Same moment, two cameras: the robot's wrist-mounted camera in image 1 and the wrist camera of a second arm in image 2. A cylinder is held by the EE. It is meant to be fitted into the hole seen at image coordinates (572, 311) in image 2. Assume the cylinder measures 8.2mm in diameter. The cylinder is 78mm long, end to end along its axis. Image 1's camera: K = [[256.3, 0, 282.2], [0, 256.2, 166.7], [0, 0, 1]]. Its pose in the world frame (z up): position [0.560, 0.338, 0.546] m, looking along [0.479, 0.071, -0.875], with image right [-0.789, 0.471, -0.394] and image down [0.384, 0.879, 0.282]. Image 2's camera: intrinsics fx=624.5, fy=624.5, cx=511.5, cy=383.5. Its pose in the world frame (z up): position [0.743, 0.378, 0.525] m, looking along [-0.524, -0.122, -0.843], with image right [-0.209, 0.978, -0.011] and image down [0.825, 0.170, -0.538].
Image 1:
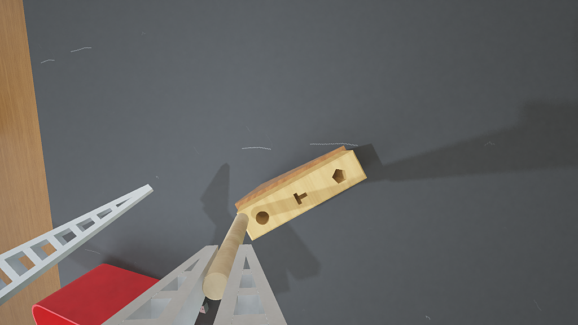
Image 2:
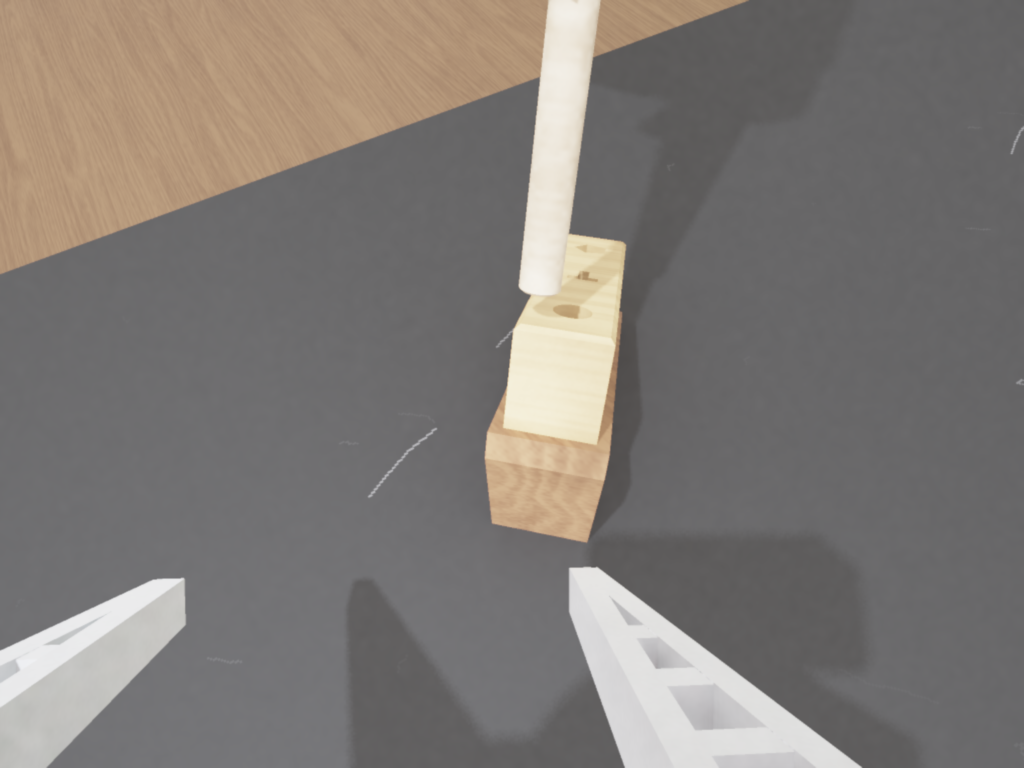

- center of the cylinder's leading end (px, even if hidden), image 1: (242, 219)
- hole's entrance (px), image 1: (262, 218)
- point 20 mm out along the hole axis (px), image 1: (262, 226)
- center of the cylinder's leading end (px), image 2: (539, 290)
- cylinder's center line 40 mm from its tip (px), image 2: (567, 59)
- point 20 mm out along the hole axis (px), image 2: (586, 216)
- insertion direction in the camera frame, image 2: [-0.10, 0.89, 0.45]
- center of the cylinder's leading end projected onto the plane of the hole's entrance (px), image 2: (535, 323)
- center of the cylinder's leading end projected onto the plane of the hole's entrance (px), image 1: (243, 216)

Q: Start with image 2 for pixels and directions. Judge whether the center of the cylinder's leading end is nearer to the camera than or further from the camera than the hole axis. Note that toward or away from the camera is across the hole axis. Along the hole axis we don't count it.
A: nearer

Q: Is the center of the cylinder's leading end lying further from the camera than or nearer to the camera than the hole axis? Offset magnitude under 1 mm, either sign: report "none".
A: nearer

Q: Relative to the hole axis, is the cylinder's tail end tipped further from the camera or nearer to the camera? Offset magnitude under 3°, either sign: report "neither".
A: neither

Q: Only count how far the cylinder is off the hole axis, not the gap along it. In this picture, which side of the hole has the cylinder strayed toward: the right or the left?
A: It has strayed toward the left.

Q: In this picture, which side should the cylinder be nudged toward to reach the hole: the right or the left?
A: It should be nudged toward the right.

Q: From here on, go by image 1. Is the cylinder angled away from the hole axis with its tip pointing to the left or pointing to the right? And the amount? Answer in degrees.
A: right, 0.3°
